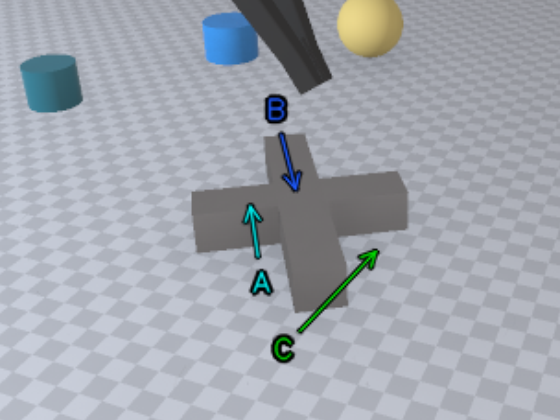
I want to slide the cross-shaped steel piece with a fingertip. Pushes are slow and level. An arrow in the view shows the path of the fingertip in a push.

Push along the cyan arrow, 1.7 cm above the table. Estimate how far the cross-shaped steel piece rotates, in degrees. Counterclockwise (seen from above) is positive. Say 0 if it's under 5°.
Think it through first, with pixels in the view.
The push goes from (258, 257) to (250, 206).
In the view, it goes mostly up.
The center of mass is at (300, 210). Projected to the push's height, it's at (299, 203).
The push's line passes left of the center of mass.
Pushing up, left of the center of mass, turns it clockwise.
Answer: -24
